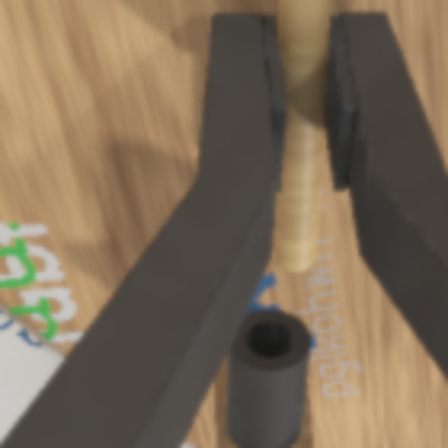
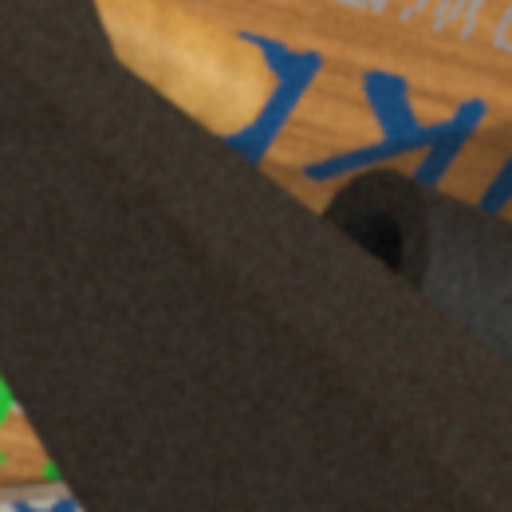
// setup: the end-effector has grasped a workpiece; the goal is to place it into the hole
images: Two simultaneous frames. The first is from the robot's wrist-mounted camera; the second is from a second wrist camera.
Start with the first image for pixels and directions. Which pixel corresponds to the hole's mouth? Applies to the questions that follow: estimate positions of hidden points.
[269, 339]

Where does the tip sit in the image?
[293, 260]

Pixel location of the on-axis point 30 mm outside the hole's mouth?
[280, 169]

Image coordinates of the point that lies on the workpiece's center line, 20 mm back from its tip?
[299, 136]

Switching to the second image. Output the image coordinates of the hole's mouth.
[364, 259]

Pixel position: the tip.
[245, 93]

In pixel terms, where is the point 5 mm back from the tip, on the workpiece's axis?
[172, 58]

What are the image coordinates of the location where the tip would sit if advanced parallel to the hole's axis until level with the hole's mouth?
[366, 148]

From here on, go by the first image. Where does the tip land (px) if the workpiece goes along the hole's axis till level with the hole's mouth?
[290, 304]

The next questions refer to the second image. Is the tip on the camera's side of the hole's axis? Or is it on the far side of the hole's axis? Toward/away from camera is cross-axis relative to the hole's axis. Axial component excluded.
Far side

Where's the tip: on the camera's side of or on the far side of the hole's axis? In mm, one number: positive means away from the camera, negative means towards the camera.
3

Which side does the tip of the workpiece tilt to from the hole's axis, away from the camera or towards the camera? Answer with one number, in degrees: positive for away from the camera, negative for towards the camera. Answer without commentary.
-3
